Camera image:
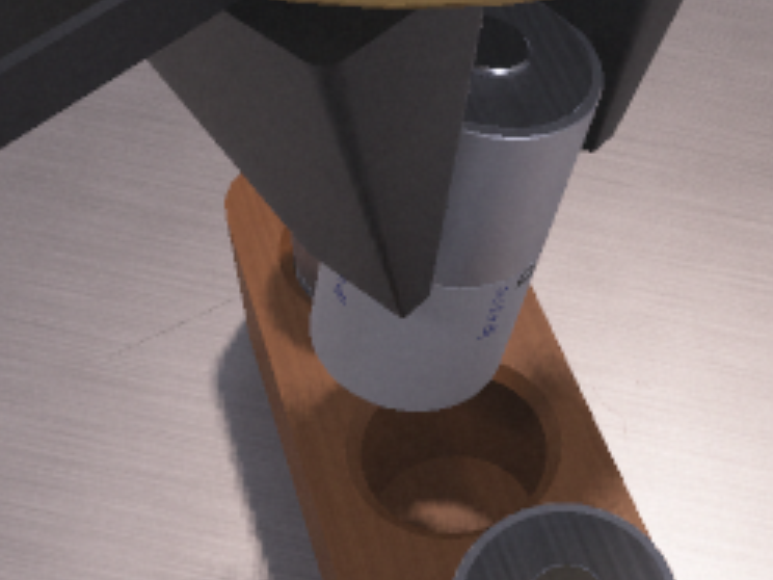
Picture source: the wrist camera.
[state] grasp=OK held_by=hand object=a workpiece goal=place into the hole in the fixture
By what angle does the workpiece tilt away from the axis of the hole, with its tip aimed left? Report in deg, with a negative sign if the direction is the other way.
+10.7

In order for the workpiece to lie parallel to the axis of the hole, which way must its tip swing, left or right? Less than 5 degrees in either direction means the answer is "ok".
right

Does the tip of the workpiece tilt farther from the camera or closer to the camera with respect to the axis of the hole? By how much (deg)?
0.9 degrees closer

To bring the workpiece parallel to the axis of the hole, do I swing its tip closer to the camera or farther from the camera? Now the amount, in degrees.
0.9 degrees farther

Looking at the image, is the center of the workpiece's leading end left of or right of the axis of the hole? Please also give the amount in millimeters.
6 mm left

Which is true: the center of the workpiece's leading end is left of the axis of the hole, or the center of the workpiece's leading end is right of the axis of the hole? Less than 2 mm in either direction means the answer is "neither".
left

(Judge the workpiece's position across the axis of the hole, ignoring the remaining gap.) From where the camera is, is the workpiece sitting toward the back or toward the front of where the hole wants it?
back
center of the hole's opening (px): (454, 441)
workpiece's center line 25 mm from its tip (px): (443, 207)
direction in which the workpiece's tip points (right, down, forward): [-0.30, 0.64, 0.70]
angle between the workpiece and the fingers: 14.5 degrees
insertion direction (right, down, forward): [-0.12, 0.64, 0.76]
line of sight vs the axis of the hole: 31.6 degrees
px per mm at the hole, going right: 7.1
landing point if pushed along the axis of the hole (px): (410, 401)
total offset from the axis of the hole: 9 mm
